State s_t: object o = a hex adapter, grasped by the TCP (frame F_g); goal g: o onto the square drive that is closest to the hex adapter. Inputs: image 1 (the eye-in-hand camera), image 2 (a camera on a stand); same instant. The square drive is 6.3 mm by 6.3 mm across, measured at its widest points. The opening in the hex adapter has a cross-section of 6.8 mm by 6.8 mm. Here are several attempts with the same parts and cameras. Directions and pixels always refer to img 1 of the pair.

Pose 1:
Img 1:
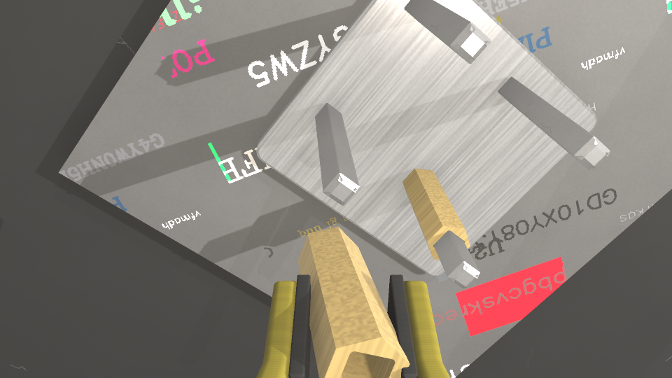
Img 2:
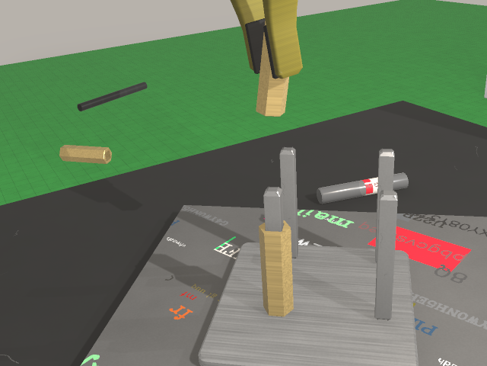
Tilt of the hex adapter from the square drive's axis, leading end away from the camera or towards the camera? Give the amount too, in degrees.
7 deg away
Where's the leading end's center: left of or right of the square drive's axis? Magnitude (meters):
0.0048 m left
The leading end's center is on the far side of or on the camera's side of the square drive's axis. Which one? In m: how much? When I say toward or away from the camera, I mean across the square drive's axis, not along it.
0.0049 m to the far side
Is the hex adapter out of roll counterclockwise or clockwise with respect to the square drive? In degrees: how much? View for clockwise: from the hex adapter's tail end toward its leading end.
19 deg counterclockwise
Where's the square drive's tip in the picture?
[341, 192]

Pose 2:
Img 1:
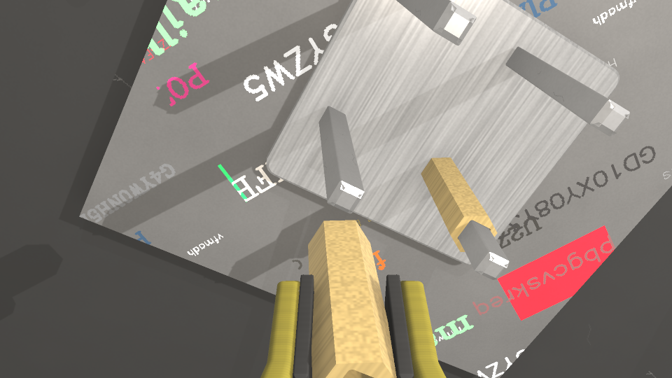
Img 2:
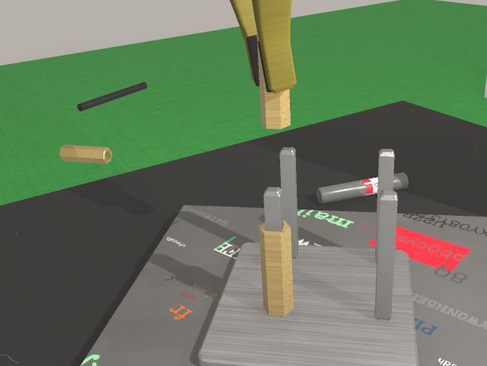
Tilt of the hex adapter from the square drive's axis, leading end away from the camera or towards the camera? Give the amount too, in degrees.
0 deg
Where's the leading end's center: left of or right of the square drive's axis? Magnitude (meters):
0.0029 m left
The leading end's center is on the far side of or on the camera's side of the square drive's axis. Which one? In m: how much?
0.0037 m to the far side
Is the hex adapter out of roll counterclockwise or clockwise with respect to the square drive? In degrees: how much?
1 deg clockwise
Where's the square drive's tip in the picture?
[346, 200]

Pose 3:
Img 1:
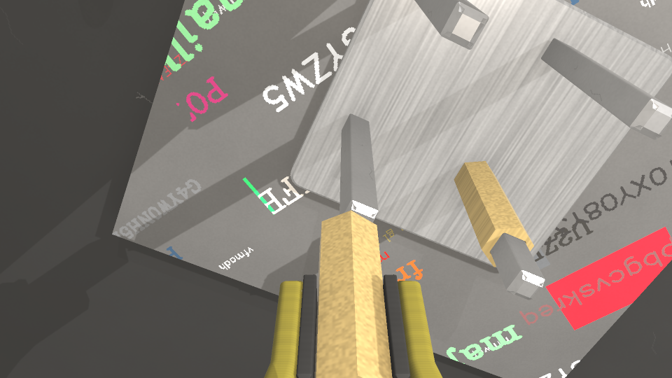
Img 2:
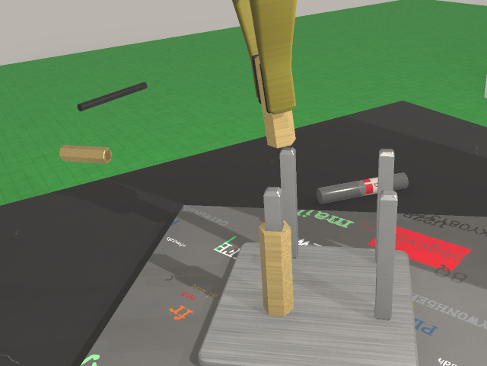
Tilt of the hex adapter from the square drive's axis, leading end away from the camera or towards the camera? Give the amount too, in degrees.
6 deg towards
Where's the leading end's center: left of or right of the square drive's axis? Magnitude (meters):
0.0023 m left
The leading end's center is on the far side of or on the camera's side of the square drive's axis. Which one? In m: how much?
0.0018 m to the far side
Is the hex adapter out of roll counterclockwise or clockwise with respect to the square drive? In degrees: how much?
20 deg counterclockwise
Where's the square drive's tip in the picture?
[358, 220]

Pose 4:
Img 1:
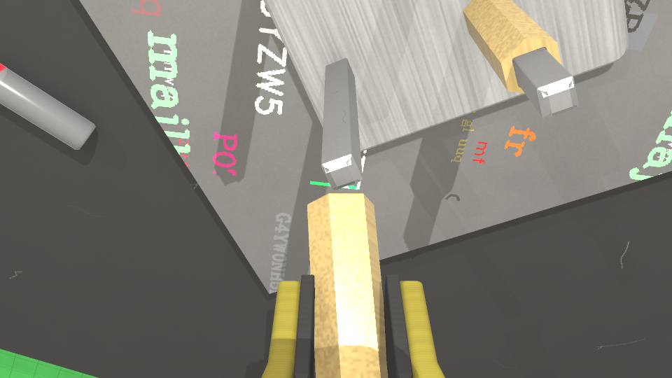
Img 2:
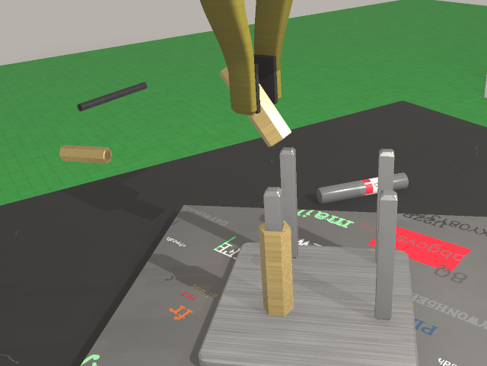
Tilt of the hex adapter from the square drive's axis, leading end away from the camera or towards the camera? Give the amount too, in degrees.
35 deg towards
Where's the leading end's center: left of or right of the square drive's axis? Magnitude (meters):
0.0003 m left
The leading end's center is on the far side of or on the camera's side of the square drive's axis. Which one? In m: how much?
0.0038 m to the far side
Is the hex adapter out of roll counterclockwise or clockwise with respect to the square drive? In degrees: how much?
0 deg
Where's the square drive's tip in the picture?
[342, 176]
